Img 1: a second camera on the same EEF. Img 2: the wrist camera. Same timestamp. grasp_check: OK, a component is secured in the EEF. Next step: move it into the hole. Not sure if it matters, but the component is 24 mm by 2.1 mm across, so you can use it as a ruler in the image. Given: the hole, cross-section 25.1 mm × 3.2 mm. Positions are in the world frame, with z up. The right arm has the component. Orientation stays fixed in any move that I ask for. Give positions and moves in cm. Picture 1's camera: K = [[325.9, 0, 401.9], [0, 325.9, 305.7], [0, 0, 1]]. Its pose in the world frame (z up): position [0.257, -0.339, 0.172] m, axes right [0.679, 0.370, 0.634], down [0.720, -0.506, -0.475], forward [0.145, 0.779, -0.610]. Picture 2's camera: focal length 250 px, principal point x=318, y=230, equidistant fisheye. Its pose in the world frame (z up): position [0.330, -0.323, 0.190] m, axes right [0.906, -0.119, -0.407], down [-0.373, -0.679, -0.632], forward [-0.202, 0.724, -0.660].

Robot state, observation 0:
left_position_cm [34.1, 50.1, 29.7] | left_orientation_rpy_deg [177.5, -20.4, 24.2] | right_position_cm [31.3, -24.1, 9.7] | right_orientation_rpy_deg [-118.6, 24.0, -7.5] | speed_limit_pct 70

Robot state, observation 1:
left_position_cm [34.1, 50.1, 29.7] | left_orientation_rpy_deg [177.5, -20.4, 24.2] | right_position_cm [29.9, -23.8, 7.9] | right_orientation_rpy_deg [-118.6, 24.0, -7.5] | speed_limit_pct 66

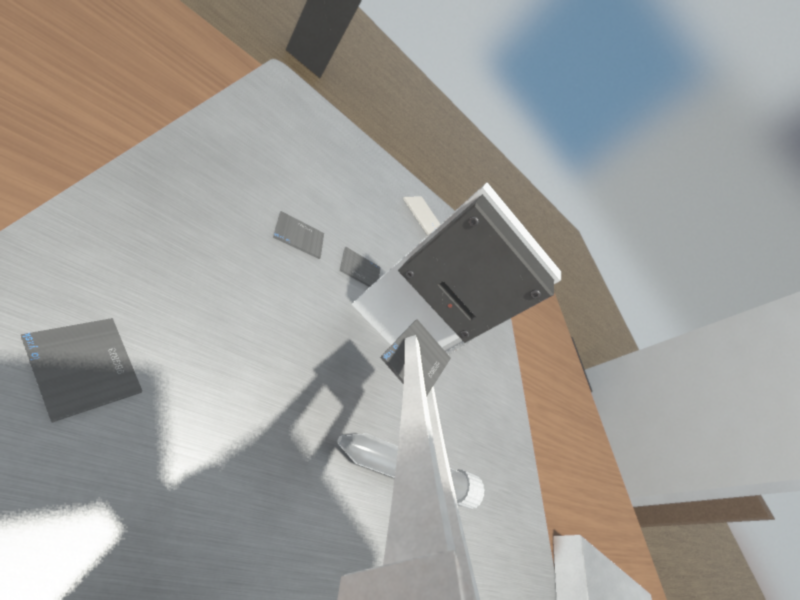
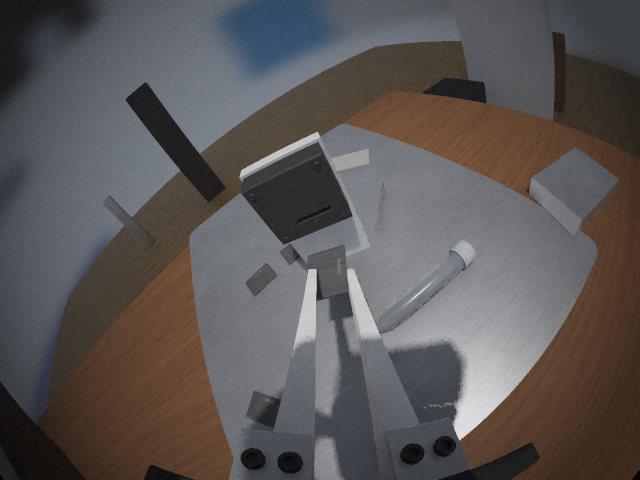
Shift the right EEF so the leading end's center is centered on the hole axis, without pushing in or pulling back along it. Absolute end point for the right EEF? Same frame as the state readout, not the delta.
[29.8, -23.8, 8.7]
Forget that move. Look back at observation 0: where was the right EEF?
[31.3, -24.1, 9.7]
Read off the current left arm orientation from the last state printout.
[177.5, -20.4, 24.2]
